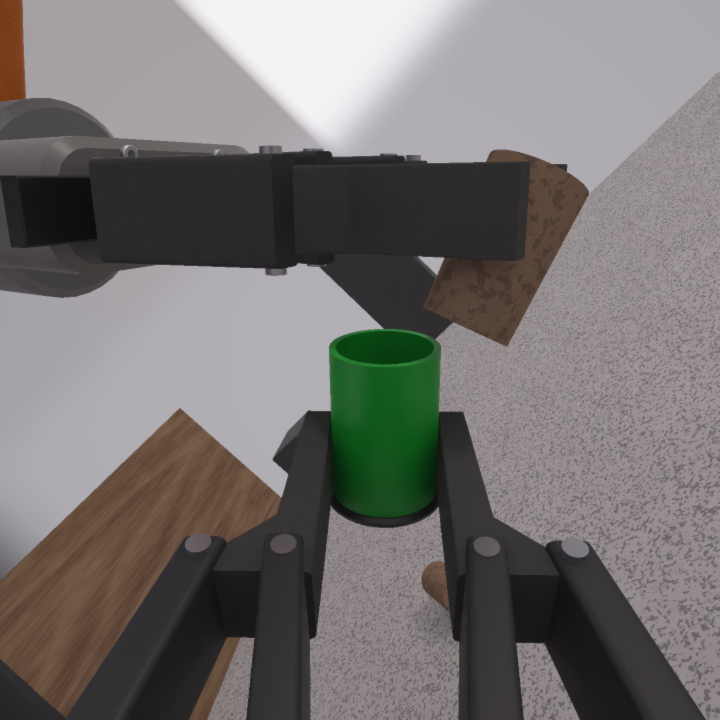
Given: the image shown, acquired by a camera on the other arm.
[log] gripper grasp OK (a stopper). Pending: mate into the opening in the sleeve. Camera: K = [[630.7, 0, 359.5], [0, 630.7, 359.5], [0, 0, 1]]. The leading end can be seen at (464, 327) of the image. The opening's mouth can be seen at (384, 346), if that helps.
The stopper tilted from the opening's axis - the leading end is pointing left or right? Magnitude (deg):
23.9 deg left
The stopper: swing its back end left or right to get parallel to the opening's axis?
Left
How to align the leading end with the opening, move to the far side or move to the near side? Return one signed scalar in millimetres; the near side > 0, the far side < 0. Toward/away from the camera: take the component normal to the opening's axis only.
0
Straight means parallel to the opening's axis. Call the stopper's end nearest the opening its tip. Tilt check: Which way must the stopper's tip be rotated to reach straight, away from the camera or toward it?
The tip must be rotated 16.7° away from the camera.
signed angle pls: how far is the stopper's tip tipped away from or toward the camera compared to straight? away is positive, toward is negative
-16.7°
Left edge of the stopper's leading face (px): (422, 307)
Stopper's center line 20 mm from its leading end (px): (505, 242)
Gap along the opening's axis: 5 mm
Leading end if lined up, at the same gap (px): (384, 325)
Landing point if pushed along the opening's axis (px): (463, 348)
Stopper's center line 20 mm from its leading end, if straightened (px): (469, 235)
